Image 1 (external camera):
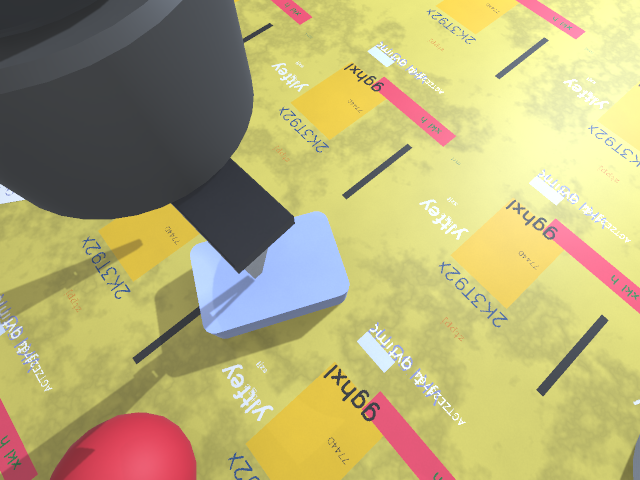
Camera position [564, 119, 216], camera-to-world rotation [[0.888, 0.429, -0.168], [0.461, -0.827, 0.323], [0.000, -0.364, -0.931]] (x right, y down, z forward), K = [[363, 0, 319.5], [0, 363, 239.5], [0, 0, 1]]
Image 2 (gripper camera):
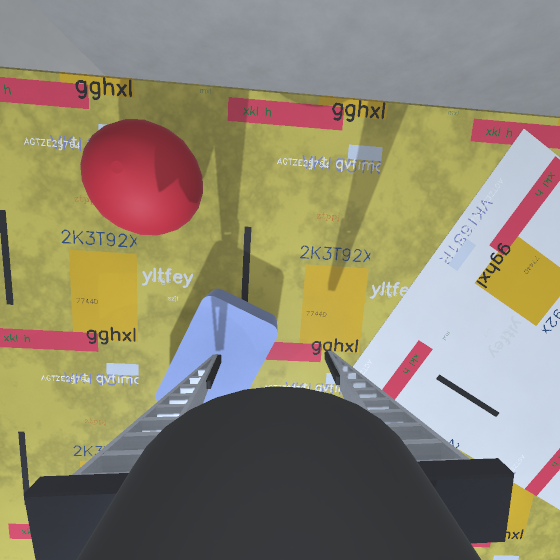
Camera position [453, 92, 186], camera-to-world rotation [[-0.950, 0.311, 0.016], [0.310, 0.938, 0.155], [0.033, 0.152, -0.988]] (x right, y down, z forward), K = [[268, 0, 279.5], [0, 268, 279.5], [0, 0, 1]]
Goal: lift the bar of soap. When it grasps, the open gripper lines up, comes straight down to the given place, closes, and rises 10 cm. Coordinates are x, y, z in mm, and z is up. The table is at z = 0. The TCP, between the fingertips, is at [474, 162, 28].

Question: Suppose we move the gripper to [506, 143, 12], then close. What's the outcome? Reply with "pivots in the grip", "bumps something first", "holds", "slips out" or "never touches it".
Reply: bumps something first

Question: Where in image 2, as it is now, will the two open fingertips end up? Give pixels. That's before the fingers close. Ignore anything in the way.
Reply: [170, 337] and [266, 335]
